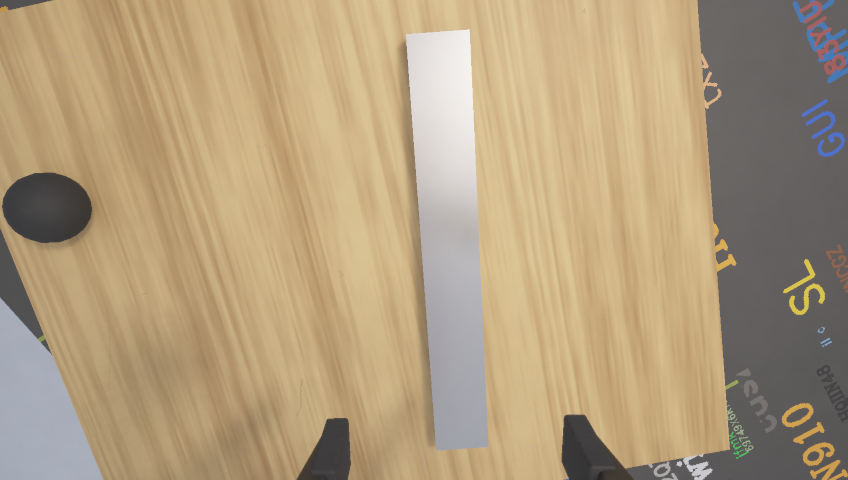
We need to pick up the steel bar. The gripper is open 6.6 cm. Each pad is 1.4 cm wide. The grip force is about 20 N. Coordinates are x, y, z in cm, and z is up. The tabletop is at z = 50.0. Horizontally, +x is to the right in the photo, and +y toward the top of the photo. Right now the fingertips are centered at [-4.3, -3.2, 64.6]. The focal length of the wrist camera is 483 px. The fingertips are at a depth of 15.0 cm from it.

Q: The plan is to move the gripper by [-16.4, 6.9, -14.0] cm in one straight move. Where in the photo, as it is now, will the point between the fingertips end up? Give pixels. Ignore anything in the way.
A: [146, 175]

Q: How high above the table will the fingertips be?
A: 0.6 cm

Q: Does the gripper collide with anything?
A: Yes.

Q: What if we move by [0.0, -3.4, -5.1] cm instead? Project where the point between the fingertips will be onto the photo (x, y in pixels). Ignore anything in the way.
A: [446, 435]
